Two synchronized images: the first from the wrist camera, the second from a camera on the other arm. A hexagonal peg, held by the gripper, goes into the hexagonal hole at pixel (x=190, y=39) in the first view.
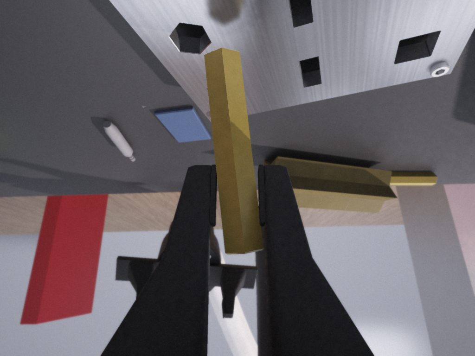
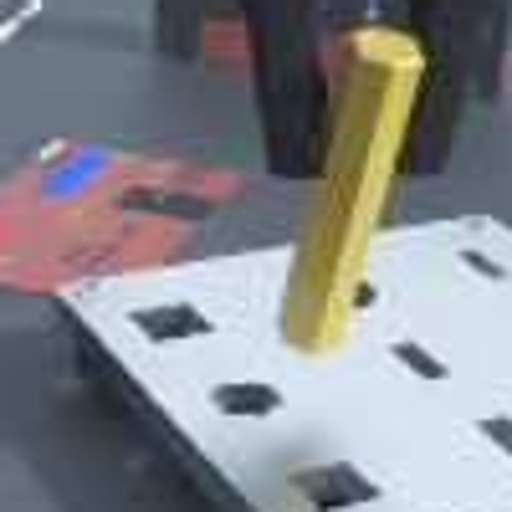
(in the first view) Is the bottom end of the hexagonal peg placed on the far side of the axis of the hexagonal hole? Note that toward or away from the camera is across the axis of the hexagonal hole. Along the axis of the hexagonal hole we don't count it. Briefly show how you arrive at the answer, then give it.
The first view: tip at (222, 57), hexagonal hole at (190, 39)
The second view: tip at (307, 335), hexagonal hole at (245, 397)
Let g be the gap along the axis, d the offset away from the first view's camera, and s the offset to the right in the first view
s ≈ 10.4 mm
In the first view it looks 3.9 mm out along the axis: 0.7 g + 0.71 d - 0.05 s = 3.9
In the second view it looks 11.6 mm out along the axis: 0.87 g - 0.5 d + 0.03 s = 11.6
Solving: g = 10.6 mm, d = -4.2 mm
Final answer: no
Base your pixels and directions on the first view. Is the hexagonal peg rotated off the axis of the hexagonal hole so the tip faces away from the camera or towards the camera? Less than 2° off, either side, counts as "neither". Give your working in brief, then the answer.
If it were straight, the hexagonal peg would be seen about 47° from end-on
It's seen about 60° from end-on
Its back end leans 60 - 47 = 13° away from the camera, so its tip points towards the camera
Final answer: towards
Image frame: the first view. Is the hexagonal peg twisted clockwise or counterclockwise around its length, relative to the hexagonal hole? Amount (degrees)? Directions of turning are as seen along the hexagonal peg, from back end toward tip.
19° clockwise
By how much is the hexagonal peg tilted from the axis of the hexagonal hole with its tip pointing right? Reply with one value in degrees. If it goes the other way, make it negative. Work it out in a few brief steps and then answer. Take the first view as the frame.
Tip at (222, 57)
50 mm back along its center line: (240, 216)
If it were straight, that would be at (222, 213)
The difference has a component of 21.9 px right
At about 3.62 px/mm, that's 21.9 / 3.62 = 6.0 mm
Its back end leans asin(6.0 / 50) = 7° that way, so its tip points left
Final answer: -7
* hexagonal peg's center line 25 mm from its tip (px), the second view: (337, 222)
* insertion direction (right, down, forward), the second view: [-0.08, 0.85, 0.53]
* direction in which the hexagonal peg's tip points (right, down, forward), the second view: [-0.21, 0.70, 0.68]
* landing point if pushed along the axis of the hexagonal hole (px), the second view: (303, 387)
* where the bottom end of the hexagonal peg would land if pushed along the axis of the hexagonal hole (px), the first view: (222, 31)
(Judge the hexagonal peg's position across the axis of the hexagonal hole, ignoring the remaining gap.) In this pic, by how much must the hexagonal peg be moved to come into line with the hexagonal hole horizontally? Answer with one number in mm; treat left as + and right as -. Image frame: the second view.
+10.1 mm
